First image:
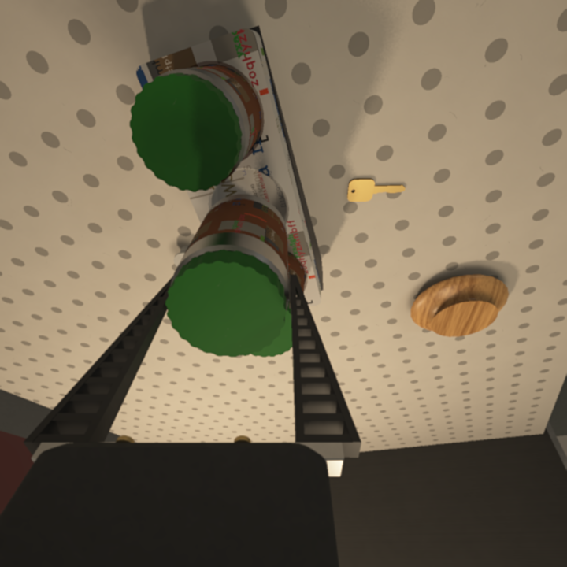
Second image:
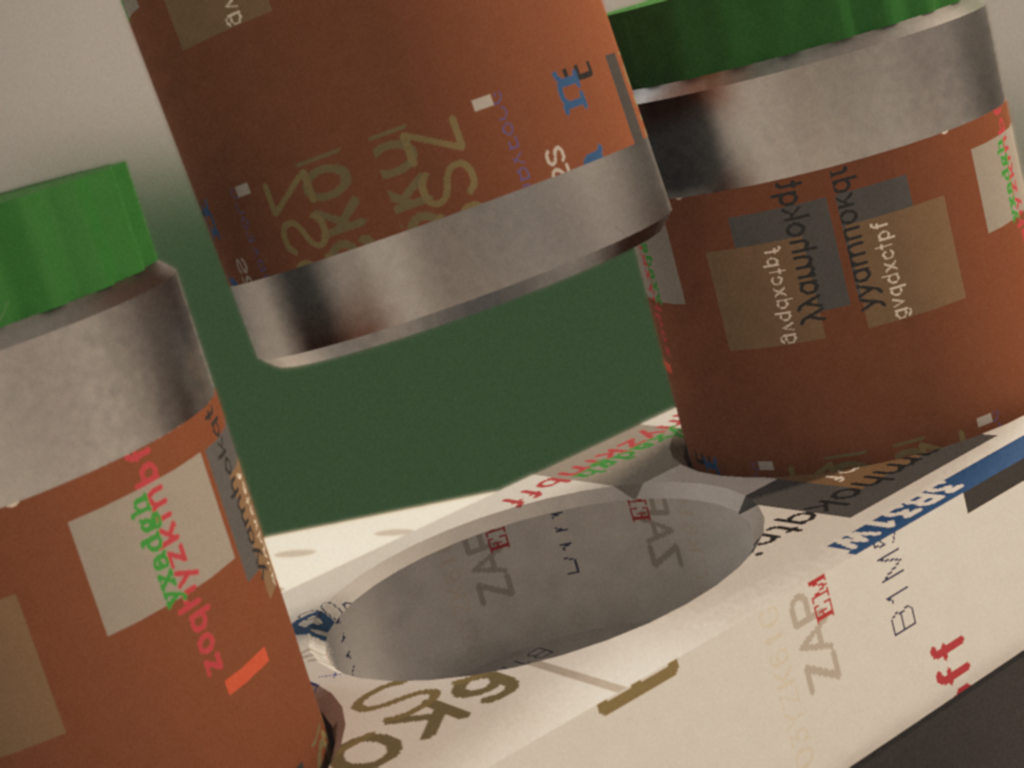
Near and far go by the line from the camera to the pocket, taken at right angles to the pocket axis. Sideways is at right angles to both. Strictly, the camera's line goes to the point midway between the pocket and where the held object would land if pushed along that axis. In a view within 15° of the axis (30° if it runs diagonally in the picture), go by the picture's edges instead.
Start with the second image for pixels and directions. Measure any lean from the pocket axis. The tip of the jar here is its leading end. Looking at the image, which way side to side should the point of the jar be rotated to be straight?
Left
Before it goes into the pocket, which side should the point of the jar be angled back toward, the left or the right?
It should be angled back toward the left.
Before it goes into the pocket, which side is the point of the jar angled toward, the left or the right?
It's angled toward the right.
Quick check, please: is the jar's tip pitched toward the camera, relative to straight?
Yes
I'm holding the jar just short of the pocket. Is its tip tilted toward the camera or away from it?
Toward the camera.
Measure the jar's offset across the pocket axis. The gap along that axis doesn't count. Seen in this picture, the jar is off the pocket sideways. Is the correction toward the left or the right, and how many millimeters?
Toward the left, 1.9 mm
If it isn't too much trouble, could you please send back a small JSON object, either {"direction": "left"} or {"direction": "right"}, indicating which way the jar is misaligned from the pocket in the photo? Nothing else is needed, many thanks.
{"direction": "right"}
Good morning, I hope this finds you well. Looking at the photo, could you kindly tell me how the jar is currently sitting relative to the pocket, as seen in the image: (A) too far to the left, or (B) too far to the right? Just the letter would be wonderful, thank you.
B
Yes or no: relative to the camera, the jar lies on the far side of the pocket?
Yes
